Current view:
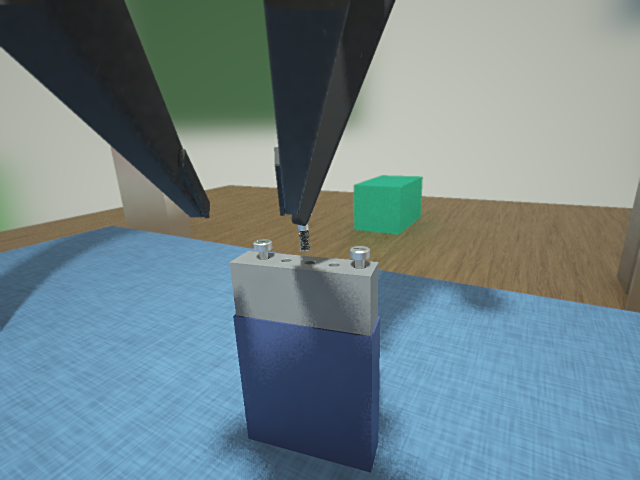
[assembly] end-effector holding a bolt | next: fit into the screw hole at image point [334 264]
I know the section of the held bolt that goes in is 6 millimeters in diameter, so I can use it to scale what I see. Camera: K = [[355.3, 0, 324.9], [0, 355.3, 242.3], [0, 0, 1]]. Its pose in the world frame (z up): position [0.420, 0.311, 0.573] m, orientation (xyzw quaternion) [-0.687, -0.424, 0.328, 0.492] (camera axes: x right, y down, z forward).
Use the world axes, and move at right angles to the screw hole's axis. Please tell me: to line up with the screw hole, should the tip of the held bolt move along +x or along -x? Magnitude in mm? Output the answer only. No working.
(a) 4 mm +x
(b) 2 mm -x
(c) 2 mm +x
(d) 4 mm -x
a
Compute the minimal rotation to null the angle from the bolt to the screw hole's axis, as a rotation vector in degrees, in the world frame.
[-2, 1, 0]
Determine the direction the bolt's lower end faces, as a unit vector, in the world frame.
[0.02, 0.04, -1.00]
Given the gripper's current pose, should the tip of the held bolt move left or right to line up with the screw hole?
right
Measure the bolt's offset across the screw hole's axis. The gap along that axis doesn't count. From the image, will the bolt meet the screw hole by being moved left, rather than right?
No
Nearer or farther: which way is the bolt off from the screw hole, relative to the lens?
Nearer
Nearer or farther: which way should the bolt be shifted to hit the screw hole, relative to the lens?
Farther
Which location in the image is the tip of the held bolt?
[305, 249]
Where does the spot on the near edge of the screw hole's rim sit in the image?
[334, 266]
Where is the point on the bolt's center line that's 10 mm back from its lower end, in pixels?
[303, 232]
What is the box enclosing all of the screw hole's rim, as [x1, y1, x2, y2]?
[328, 262, 339, 266]
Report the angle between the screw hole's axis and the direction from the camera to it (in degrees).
69°
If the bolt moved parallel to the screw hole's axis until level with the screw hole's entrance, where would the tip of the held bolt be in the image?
[306, 267]
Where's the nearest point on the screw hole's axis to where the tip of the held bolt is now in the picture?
[333, 246]
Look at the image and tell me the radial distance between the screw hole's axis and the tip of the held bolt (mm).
17 mm
